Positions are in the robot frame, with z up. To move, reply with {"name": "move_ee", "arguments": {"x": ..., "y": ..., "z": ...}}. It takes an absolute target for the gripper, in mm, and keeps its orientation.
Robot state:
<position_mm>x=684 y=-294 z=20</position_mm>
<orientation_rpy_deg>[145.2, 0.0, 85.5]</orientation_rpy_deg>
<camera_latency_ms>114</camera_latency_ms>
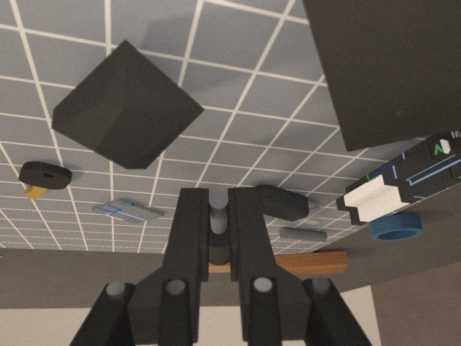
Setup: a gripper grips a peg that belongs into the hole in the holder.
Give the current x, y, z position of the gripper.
x=684 y=-294 z=20
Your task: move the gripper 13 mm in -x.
{"name": "move_ee", "arguments": {"x": 671, "y": -294, "z": 20}}
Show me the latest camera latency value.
114 ms
